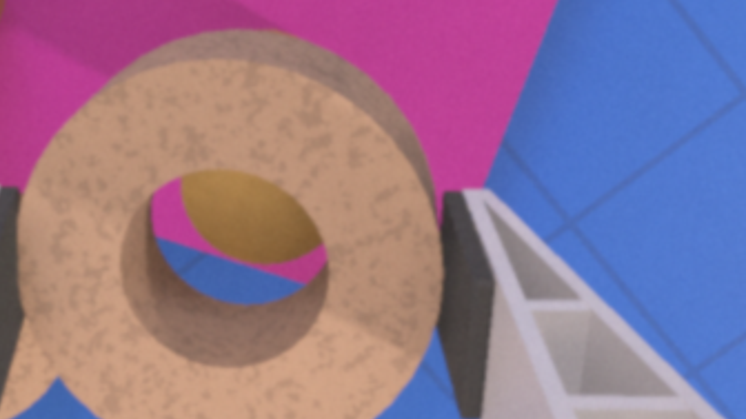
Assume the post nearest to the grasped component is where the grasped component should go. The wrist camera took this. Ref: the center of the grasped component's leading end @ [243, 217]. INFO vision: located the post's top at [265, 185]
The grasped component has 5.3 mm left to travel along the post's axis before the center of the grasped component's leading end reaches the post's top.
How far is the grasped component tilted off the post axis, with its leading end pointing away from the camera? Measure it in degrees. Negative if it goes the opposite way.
0

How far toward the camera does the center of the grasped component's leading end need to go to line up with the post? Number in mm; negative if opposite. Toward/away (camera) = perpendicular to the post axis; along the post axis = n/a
+2.8

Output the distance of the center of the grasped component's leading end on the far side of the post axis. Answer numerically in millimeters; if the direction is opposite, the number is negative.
+2.8

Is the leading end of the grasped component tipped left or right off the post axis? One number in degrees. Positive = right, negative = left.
+6
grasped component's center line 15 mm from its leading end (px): [228, 256]
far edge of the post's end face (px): [261, 264]
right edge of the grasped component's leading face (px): [436, 231]
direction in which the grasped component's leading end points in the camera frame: [0.16, -0.23, 0.96]
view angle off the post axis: 17 degrees
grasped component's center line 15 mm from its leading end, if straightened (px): [240, 258]
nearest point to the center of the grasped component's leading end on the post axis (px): [264, 197]
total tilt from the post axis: 6 degrees
